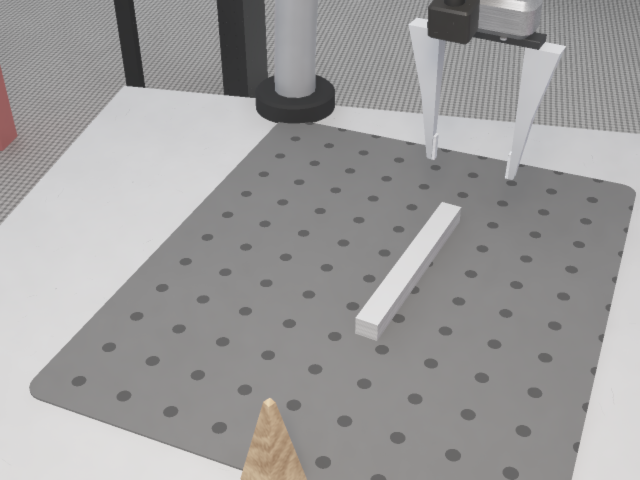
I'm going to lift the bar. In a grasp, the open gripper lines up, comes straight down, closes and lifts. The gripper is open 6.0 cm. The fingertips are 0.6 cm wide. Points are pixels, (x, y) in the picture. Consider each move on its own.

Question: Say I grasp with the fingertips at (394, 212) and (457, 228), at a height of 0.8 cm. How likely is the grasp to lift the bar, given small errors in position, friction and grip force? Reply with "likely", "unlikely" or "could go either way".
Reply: likely

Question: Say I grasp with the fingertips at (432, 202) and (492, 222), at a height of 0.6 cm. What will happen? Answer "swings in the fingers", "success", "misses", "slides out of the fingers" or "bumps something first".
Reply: misses

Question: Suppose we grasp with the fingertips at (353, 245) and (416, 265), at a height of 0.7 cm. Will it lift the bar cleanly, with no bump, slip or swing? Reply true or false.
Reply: false

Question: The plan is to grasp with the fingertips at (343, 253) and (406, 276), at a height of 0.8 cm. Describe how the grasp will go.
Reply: A finger hits the bar on the way in.

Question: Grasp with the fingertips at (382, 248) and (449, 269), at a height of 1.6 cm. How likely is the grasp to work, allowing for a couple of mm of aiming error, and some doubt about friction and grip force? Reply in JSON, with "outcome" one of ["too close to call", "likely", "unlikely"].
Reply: {"outcome": "too close to call"}
